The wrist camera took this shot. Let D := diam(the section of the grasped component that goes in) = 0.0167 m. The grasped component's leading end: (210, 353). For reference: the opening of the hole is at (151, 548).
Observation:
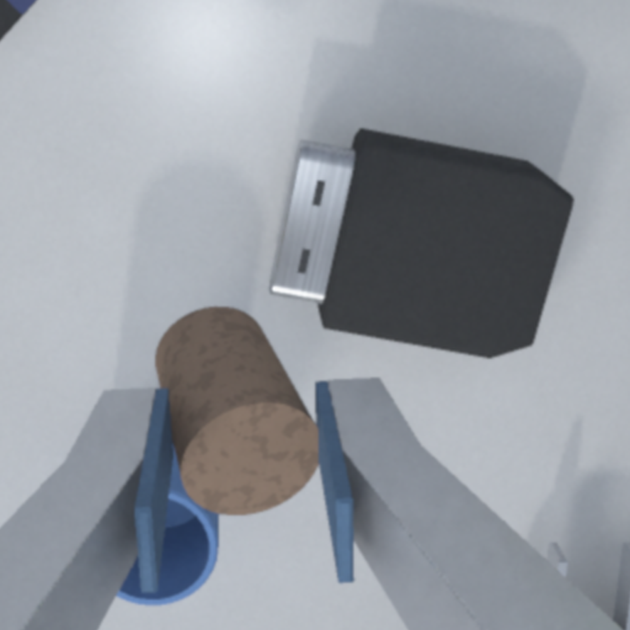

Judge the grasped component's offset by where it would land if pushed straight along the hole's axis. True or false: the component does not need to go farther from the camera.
False
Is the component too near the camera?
Yes
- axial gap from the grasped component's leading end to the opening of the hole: 6 mm
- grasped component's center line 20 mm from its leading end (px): (247, 447)
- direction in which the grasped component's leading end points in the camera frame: [-0.25, -0.55, 0.80]
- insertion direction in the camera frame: [-0.02, -0.31, 0.95]
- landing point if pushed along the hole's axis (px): (211, 340)
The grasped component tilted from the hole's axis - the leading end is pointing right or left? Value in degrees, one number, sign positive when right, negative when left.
-15.6
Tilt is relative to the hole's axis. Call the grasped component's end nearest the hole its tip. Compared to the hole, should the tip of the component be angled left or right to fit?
Right.
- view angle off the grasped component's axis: 37.9°
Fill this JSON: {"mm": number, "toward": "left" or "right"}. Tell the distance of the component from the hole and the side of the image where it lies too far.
{"mm": 5, "toward": "right"}
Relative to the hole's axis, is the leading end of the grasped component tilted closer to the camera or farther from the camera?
closer
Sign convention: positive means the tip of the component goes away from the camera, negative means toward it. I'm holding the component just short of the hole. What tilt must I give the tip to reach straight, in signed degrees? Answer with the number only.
14.6
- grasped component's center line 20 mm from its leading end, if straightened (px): (207, 410)
